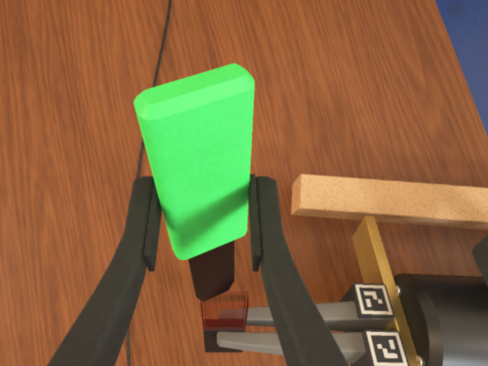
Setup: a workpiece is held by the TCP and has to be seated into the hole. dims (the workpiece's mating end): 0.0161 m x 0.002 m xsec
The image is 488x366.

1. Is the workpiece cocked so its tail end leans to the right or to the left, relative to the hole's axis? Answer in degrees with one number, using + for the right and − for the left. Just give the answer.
-2
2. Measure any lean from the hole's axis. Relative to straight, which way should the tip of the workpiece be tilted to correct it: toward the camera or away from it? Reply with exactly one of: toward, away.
toward
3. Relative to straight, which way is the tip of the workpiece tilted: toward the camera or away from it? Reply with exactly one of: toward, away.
away
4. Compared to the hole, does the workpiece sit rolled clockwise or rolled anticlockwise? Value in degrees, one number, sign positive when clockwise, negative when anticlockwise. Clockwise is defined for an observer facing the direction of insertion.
-24
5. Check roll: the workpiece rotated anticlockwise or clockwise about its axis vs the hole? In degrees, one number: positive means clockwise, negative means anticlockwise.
-24
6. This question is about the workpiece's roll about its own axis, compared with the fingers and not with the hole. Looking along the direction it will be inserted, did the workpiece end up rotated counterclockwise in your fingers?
Yes
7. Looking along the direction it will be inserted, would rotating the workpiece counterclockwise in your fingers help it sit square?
No
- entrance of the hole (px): (224, 297)
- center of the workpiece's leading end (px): (215, 295)
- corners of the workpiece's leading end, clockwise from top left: (202, 299), (227, 288), (228, 290), (203, 301)
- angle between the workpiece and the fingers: 87 degrees
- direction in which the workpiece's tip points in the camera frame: [0.03, 0.59, 0.81]
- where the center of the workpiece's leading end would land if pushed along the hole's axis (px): (215, 297)
